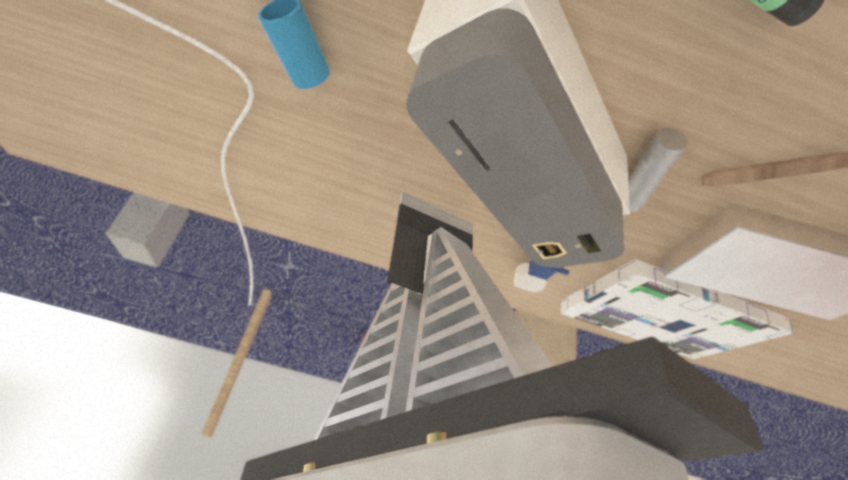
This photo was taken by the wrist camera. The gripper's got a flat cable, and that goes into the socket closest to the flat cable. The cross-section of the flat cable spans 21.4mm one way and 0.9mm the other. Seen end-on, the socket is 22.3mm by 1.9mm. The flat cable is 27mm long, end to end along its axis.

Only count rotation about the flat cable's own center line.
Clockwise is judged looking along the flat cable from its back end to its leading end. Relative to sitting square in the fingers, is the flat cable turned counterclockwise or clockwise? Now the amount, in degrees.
13° counterclockwise
